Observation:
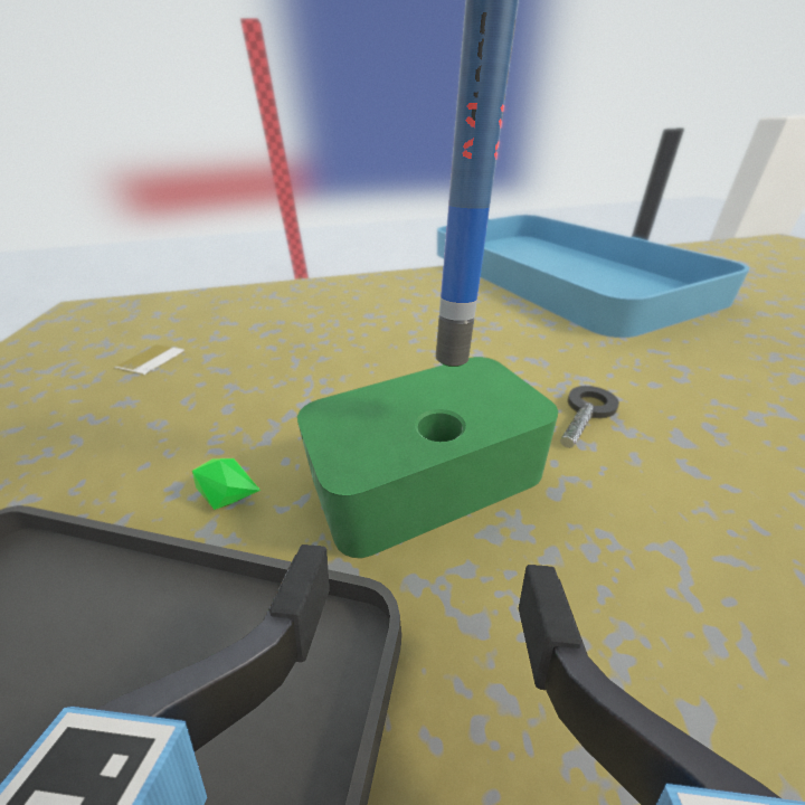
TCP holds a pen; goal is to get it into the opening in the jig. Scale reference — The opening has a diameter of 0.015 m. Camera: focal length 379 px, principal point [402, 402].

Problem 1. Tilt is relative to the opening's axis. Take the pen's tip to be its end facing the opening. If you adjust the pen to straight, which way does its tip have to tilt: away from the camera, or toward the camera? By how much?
Away from the camera, 3 degrees

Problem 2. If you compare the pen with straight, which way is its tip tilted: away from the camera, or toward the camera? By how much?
Toward the camera, 3 degrees

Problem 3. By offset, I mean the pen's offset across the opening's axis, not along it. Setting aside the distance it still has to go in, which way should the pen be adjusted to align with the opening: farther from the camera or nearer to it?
Nearer

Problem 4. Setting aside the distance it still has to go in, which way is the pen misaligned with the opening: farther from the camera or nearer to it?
Farther

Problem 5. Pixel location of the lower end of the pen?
[451, 360]

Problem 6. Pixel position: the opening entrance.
[440, 424]

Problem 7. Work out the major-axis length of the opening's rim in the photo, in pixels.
45

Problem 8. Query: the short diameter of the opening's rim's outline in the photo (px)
29

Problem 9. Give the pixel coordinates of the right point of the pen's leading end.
[465, 361]

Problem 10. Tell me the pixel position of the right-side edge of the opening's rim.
[462, 425]

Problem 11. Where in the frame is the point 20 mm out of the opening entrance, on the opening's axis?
[441, 373]

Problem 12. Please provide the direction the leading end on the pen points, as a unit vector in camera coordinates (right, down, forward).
[-0.03, 0.83, 0.55]

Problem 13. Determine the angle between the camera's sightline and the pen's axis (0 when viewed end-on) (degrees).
63

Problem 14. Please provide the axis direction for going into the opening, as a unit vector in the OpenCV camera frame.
[0.04, 0.80, 0.59]

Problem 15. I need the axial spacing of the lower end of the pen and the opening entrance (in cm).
2.17

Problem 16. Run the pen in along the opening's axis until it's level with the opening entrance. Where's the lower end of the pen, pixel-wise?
[449, 415]
